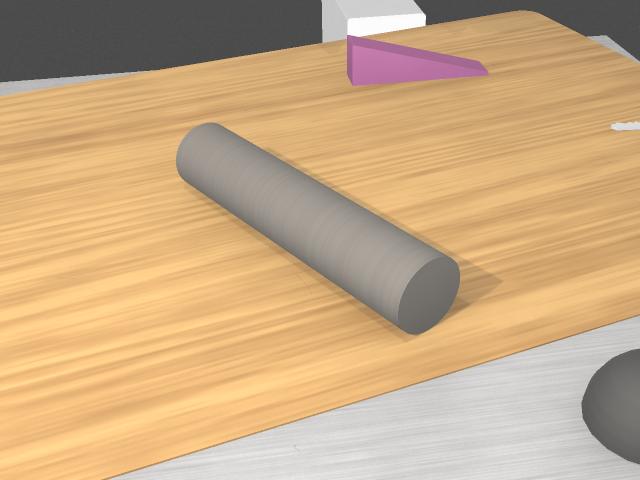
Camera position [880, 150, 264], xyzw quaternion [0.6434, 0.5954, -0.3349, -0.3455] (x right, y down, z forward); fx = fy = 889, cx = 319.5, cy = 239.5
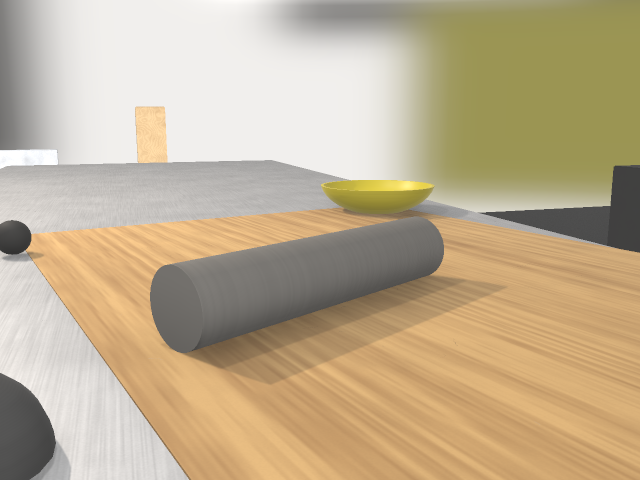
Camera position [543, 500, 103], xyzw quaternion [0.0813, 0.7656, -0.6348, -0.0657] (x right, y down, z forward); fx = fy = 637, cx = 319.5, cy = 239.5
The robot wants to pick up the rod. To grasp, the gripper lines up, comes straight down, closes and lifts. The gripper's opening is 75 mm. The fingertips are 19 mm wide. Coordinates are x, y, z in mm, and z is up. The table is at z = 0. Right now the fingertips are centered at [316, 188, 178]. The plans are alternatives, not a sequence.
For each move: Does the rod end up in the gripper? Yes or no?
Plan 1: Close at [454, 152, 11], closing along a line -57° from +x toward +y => Yes
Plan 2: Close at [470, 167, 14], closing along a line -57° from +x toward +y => Yes
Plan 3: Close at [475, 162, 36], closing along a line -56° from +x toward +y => No
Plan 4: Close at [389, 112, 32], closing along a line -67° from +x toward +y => No
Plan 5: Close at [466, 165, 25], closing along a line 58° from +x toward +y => No
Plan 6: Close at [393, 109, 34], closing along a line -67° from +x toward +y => No
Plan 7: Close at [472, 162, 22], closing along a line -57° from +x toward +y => Yes
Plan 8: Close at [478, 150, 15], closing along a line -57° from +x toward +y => Yes
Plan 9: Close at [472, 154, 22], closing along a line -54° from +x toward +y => Yes
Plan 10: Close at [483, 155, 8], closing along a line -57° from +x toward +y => Yes
